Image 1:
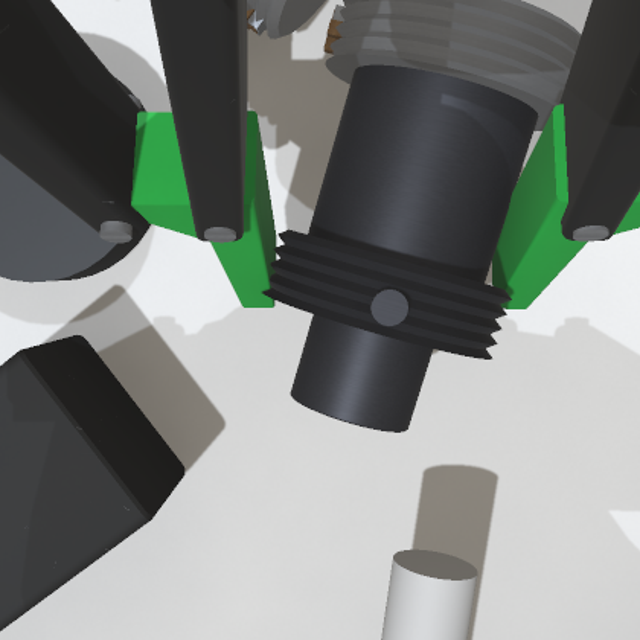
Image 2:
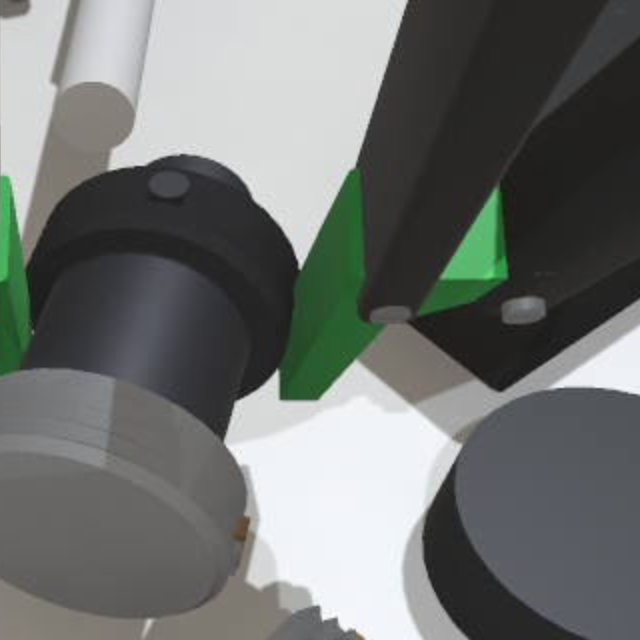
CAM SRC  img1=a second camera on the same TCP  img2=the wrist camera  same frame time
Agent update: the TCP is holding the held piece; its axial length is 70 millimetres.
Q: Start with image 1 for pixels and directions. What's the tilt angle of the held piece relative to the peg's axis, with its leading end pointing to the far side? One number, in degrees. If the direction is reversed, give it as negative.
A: 0
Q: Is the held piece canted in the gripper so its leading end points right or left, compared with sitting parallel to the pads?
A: left
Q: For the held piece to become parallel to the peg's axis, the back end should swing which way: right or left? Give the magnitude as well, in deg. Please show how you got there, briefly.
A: Leading end at [348, 411]
50 mm back along its center line: [431, 138]
If it were straight, that would be at [386, 130]
The difference has a component of 45.8 px right
At about 5.85 px/mm, that's 45.8 / 5.85 = 7.8 mm
Its back end leans asin(7.8 / 50) = 9° that way, so its leading end points left
Answer: 9 degrees left
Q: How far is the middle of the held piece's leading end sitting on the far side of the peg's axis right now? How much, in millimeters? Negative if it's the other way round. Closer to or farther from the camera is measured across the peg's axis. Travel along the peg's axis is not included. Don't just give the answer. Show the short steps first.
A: Image 1: leading end at [348, 411], peg at [435, 564]
Image 2: leading end at [189, 208], peg at [93, 117]
Let g be the gap along the axis, d the offset away from image 1's camera, and s the offset to the right in image 1
s ≈ -19.5 mm
In image 1 it looks 23.9 mm out along the axis: 0.95 g + 0.31 d + 0.02 s = 23.9
In image 2 it looks 11.3 mm out along the axis: 0.6 g + 0.8 d + 0.05 s = 11.3
Solving: g = 27.2 mm, d = -5.1 mm
Answer: -5.1
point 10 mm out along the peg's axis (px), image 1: [442, 513]
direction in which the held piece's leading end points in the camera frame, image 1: [-0.26, 0.95, 0.17]
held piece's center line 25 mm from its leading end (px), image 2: [153, 311]
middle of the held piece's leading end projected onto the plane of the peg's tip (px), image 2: [201, 108]
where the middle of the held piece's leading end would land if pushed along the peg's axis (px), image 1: [329, 554]
